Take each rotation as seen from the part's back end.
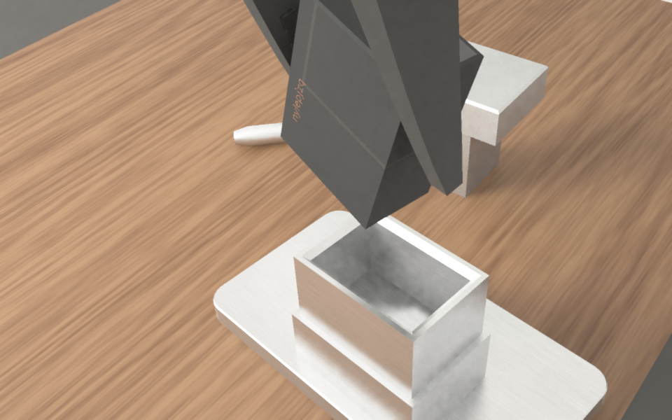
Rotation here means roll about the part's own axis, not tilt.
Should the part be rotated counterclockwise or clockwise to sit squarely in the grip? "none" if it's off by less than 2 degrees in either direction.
Clockwise
